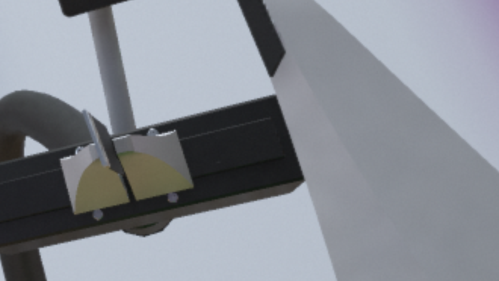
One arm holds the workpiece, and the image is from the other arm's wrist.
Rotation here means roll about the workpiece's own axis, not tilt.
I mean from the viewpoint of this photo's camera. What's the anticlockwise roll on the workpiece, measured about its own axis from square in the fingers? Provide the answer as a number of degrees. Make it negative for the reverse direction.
+5

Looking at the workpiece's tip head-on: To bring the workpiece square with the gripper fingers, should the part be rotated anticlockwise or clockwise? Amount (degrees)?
5 degrees clockwise

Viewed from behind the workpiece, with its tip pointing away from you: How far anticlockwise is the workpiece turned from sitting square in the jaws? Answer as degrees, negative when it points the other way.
-5
